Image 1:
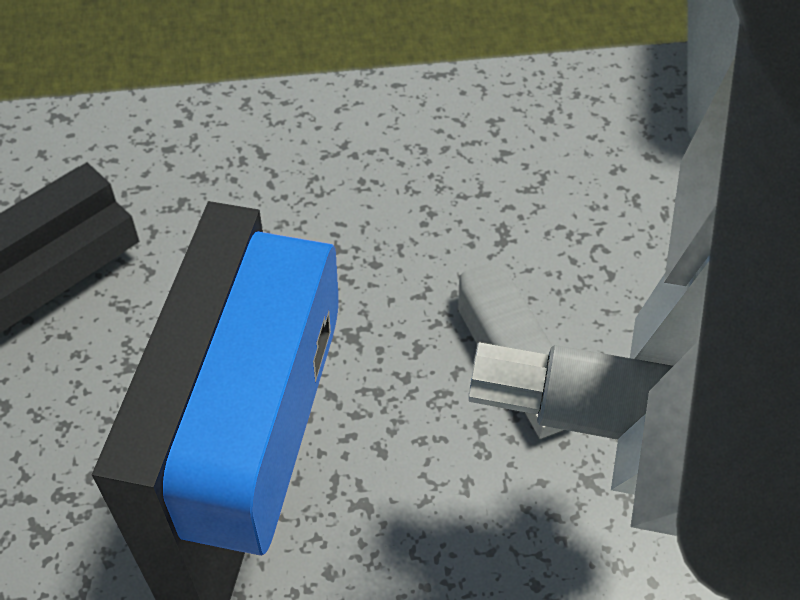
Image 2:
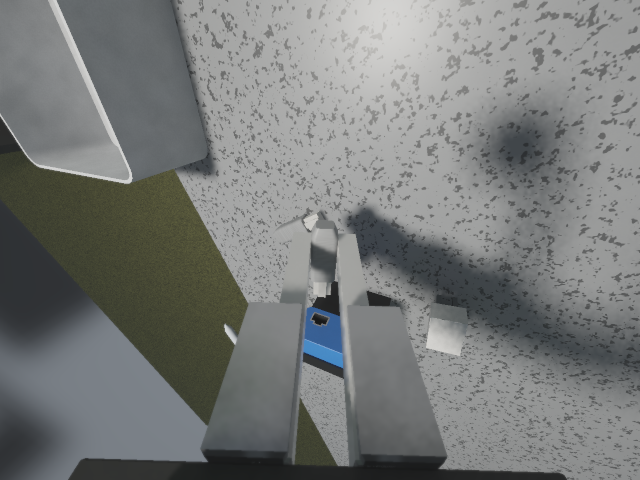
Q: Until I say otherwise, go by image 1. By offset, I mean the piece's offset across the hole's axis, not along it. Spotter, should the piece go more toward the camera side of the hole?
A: No
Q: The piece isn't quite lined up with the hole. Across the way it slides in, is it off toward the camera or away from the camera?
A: toward
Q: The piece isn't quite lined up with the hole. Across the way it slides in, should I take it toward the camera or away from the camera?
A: away
